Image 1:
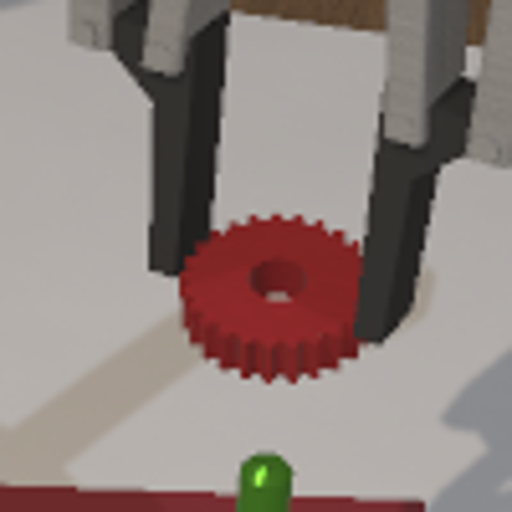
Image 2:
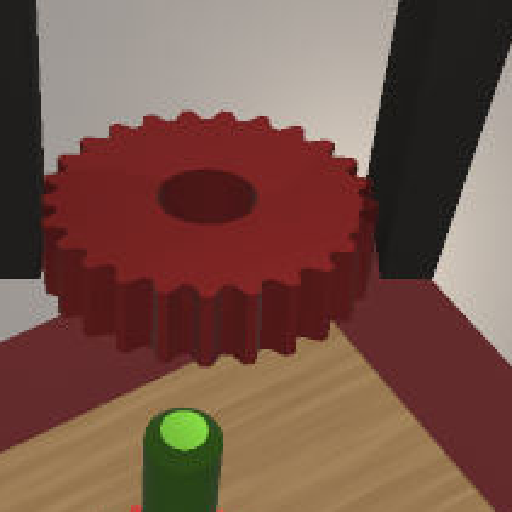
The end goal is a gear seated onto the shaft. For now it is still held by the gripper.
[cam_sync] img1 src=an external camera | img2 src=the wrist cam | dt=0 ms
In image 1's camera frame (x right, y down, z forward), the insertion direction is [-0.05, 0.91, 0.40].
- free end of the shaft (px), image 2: [184, 430]
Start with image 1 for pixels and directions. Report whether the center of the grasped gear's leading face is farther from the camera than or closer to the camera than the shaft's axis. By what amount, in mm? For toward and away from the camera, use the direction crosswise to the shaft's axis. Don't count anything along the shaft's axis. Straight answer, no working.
1 mm farther
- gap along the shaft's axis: 31 mm
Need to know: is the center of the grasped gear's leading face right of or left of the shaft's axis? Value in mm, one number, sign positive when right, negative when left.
-1
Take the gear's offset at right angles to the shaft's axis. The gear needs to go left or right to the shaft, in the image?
Right
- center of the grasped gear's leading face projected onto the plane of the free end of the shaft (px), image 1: [262, 458]
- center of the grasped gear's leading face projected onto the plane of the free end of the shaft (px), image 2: [192, 431]
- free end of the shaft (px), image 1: [267, 461]
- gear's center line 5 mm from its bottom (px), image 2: [206, 224]
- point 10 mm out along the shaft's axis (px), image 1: [272, 415]
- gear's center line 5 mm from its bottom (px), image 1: [278, 294]
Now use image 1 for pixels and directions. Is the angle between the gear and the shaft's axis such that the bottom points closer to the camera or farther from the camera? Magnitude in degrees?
13° farther
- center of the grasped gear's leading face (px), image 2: [205, 264]
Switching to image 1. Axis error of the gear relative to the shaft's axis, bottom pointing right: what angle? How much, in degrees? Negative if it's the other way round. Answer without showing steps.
4
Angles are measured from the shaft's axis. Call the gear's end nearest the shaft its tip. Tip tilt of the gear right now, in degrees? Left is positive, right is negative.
-4°
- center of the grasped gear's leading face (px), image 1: [278, 314]
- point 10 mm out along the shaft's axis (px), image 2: [187, 380]
